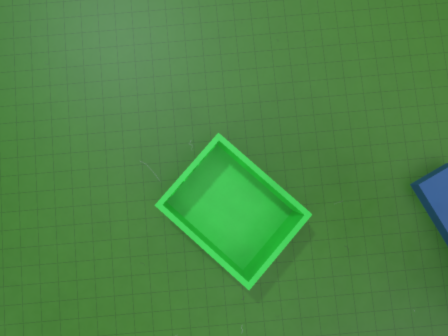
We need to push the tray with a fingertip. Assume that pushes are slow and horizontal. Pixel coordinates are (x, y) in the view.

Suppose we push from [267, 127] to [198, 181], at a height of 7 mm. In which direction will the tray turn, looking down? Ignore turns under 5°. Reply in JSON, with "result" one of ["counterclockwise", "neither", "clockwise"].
{"result": "counterclockwise"}
